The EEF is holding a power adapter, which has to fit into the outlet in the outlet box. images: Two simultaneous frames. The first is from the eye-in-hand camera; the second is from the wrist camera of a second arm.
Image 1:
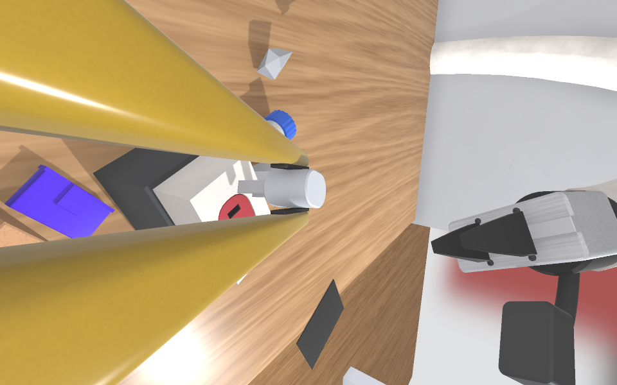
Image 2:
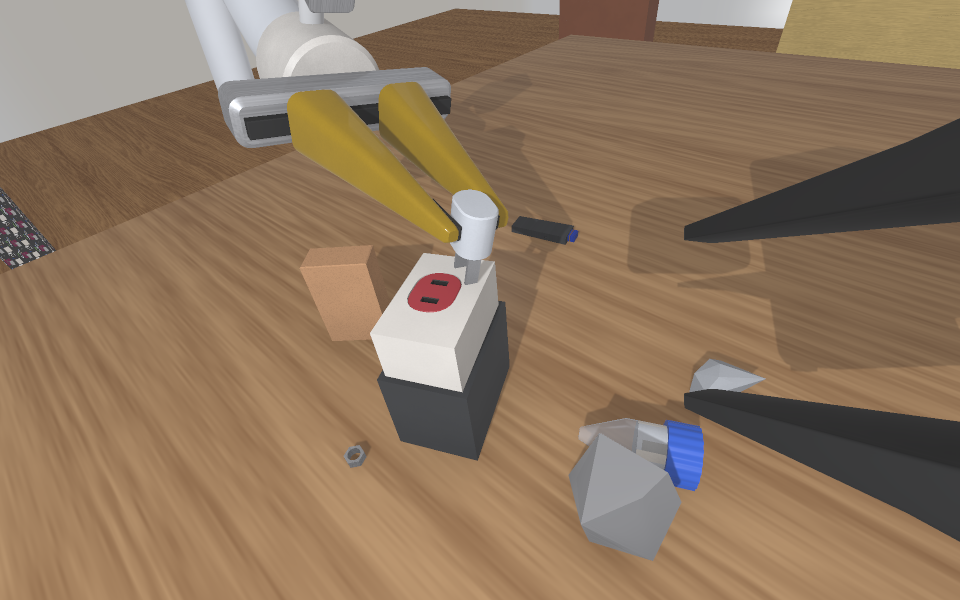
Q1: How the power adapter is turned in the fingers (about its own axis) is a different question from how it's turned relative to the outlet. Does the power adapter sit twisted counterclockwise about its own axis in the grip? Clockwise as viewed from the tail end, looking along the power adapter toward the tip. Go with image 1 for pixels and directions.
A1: No
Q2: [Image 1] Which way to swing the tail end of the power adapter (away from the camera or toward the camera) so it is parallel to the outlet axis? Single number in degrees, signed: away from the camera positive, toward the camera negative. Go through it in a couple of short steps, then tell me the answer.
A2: Tip at (245, 189)
30 mm back along its center line: (298, 189)
If it were straight, that would be at (292, 199)
The difference has a component of 4.1 px away from the camera
At about 1.24 px/mm, that's 4.1 / 1.24 = 3.3 mm
Its tail end leans asin(3.3 / 30) = 6° that way, so its tip points toward the camera
Answer: -6
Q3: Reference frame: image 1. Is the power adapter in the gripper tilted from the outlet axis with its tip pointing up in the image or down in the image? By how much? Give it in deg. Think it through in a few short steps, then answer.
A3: Tip at (245, 189)
30 mm back along its center line: (298, 189)
If it were straight, that would be at (292, 199)
The difference has a component of 12.0 px up in the image
At about 2.13 px/mm, that's 12.0 / 2.13 = 5.6 mm
Its tail end leans asin(5.6 / 30) = 11° that way, so its tip points down in the image
Answer: Down, 11 deg
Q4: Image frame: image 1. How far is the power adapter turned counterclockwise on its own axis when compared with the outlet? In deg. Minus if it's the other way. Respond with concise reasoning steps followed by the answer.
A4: Across its tip, its midline runs from (245, 195) to (246, 183)
Matched to the outlet, that would run from (242, 192) to (248, 185)
So it's rolled about 43° counterclockwise
Answer: 43
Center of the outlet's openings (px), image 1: (238, 220)
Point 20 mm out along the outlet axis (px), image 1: (267, 229)
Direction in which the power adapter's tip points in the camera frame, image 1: [-0.91, 0.00, 0.42]
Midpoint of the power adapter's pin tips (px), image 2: (465, 275)
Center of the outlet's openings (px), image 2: (434, 291)
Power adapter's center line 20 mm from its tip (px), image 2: (470, 241)
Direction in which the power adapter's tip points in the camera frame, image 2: [-0.13, 0.72, 0.68]
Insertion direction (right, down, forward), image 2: [0.09, 0.74, 0.66]
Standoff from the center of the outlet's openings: 1.4 mm
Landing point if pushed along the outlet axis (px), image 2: (465, 277)
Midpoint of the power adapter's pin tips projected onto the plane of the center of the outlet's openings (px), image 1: (243, 188)
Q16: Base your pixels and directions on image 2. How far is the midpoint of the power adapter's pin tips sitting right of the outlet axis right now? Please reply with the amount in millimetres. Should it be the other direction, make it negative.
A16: 15.6
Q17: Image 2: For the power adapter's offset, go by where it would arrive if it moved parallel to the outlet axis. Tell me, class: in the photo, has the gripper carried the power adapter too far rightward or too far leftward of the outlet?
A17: It has carried it too far rightward.
